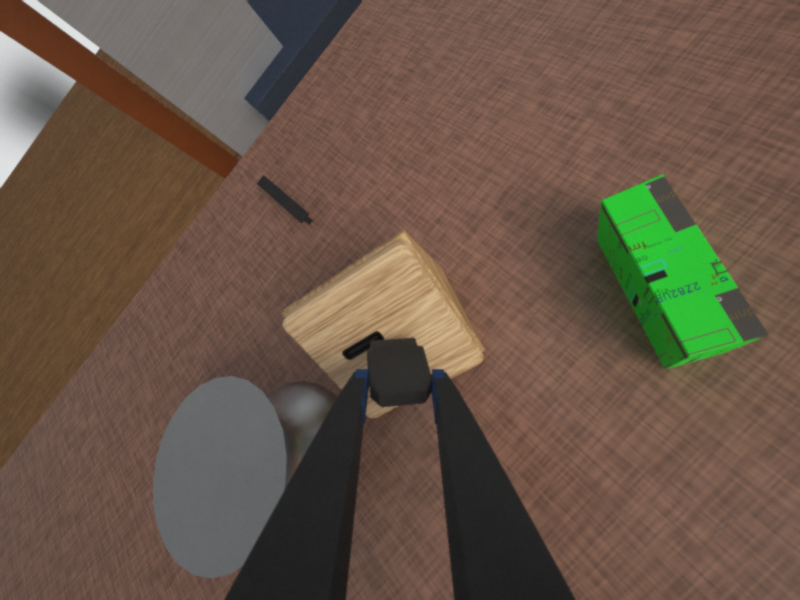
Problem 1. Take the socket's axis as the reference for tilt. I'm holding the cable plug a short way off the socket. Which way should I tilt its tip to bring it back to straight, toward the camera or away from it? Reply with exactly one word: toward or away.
away
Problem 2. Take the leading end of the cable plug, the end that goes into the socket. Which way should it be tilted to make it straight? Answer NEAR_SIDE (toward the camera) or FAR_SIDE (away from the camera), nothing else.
FAR_SIDE
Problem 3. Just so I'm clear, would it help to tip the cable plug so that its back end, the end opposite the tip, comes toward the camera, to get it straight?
Yes
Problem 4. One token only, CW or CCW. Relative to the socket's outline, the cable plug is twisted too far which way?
CW
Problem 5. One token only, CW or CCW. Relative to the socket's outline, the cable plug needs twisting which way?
CCW
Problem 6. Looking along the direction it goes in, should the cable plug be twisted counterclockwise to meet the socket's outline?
Yes.
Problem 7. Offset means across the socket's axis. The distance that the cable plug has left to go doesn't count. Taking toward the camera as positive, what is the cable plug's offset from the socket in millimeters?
6.9 mm
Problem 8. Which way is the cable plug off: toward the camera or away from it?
Toward the camera, 6.9 mm.
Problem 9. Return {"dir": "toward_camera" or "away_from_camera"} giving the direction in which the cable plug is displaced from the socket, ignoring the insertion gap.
{"dir": "toward_camera"}
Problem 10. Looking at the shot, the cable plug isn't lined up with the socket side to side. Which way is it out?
Right
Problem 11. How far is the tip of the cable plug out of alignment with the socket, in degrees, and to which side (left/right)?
8.0 degrees, left
